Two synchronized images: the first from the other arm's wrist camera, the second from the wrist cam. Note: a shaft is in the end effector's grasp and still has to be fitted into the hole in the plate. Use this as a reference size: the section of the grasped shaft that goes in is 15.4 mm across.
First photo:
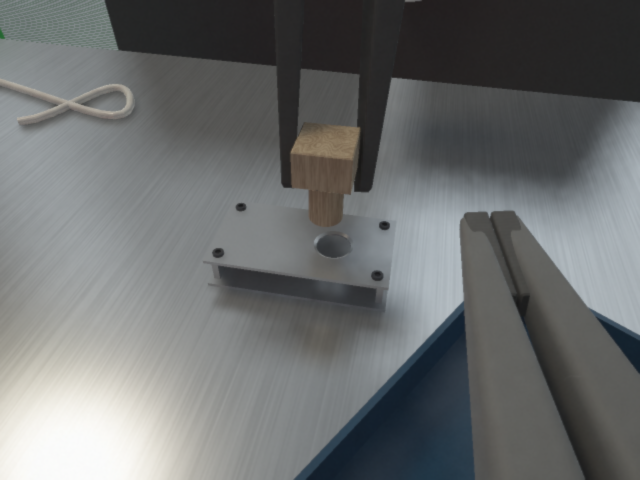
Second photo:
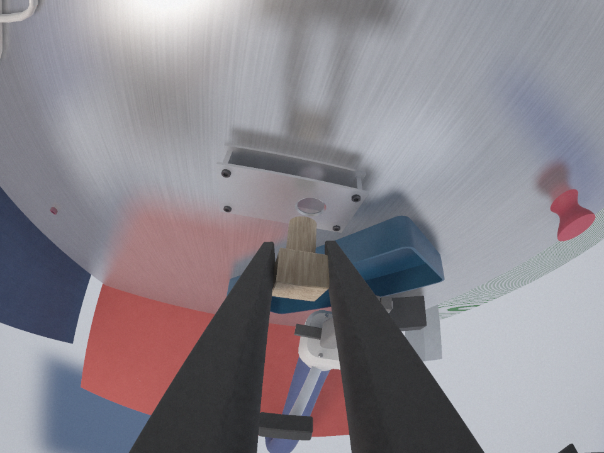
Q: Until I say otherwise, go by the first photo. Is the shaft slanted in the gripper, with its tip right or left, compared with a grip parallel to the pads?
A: right
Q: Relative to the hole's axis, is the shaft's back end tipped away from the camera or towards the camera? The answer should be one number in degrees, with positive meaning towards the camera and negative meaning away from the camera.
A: 0
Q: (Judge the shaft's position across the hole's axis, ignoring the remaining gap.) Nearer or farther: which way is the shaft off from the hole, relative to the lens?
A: Farther
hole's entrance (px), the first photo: (333, 244)
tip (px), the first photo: (325, 215)
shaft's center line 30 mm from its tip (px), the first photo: (326, 159)
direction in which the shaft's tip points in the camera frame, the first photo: [-0.01, 0.73, 0.68]
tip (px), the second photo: (302, 224)
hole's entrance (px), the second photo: (310, 207)
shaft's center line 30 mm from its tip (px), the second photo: (298, 275)
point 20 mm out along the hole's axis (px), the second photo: (308, 236)
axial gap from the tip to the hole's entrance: 14.5 mm
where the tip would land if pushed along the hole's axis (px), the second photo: (304, 203)
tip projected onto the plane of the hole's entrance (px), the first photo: (325, 239)
